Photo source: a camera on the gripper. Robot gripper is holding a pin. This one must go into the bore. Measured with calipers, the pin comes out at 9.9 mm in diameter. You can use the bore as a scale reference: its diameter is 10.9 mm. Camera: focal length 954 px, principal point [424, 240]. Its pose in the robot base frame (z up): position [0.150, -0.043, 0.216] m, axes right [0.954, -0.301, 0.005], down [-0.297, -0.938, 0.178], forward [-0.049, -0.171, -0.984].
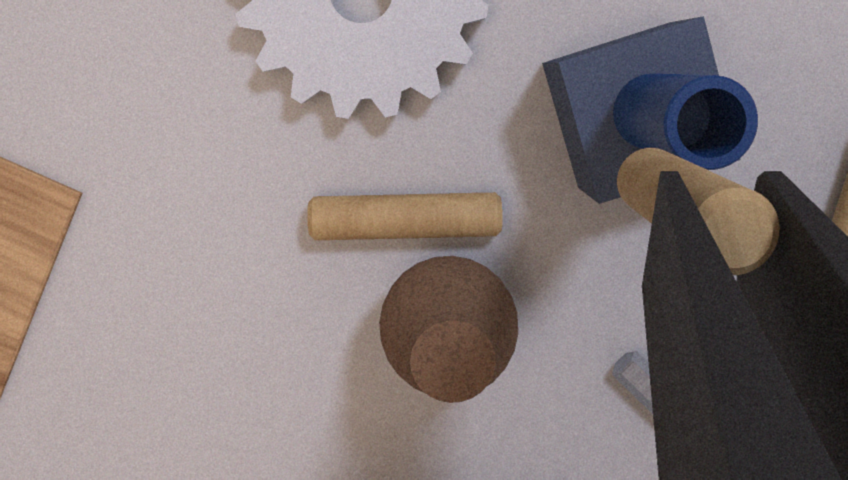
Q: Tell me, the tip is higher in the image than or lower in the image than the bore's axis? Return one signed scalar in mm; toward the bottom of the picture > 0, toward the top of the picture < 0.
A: +11.1

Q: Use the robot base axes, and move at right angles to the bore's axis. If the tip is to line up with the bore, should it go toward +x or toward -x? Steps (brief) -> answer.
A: Move toward the bottom of the picture ≈ -11.1 mm, along [-0.57, -0.82, 0.00]
Move further from the camera ≈ 7.7 mm, along [0.82, -0.57, 0.00]
x: -11.1 × -0.57 + 7.7 × 0.82 = 12.6 mm
So: +x

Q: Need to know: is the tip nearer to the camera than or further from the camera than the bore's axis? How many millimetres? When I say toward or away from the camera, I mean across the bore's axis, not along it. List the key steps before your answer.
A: Tip at [647, 179], bore at [711, 123]
Gap along the axis ≈ 4.4 mm
Pushed straight in, it lands at [641, 176]
Its miss has a component of 48.3 px nearer to the camera
Scale that way ≈ 6.27 px/mm
Offset = 48.3 / 6.27 = 7.7 mm
So: 7.7 mm nearer

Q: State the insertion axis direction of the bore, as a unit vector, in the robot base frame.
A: [0.00, 0.00, -1.00]

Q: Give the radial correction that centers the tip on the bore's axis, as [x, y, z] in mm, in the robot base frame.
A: [12.7, 4.7, 0.0]

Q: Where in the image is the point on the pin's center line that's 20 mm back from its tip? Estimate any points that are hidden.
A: [682, 200]

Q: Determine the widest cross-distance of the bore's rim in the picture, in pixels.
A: 71

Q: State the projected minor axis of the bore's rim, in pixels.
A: 67

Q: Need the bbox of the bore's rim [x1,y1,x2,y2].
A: [677, 88, 746, 157]
